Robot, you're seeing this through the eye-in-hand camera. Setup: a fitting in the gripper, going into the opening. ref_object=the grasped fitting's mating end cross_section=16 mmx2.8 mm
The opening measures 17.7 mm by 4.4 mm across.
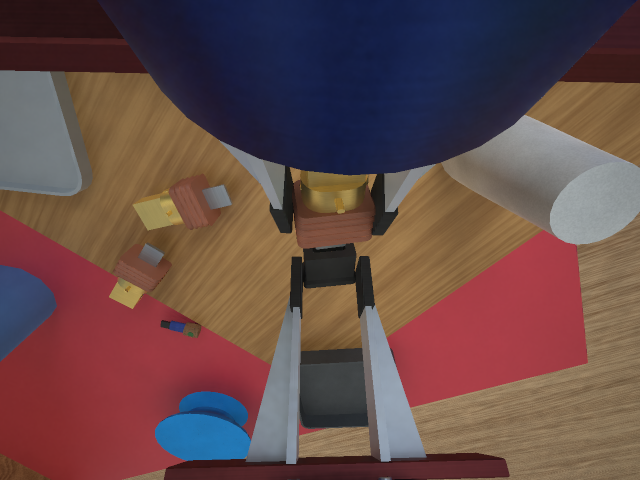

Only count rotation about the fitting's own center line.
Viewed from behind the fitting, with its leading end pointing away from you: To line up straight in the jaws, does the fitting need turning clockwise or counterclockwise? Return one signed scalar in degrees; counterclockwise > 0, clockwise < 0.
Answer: -11

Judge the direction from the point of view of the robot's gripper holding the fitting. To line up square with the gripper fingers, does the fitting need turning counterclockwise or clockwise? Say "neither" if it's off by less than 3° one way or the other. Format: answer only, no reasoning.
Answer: Clockwise
